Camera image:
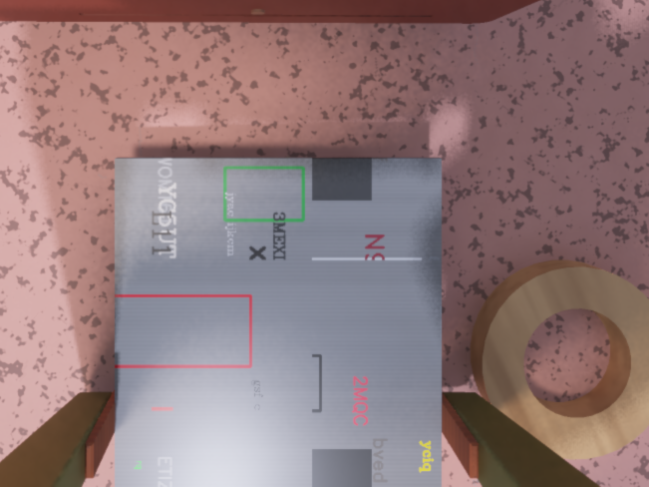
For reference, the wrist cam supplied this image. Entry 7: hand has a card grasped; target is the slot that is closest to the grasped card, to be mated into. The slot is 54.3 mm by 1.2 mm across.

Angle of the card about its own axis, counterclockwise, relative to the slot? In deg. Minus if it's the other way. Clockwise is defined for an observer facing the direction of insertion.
1.4
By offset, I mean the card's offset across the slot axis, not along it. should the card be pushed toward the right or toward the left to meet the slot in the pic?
toward the left
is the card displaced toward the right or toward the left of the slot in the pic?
toward the right
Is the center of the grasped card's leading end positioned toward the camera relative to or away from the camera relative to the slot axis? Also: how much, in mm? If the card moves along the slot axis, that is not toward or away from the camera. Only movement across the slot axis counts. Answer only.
away, 6.4 mm
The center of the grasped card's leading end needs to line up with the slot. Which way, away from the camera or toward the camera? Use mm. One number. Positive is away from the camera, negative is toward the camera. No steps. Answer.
-6.4
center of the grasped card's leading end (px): [278, 157]
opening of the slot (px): [257, 15]
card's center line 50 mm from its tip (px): [278, 458]
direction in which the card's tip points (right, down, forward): [0.00, -1.00, 0.00]
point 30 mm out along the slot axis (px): [257, 210]
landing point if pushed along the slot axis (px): [278, 23]
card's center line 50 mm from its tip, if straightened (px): [278, 458]
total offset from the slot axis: 7.2 mm
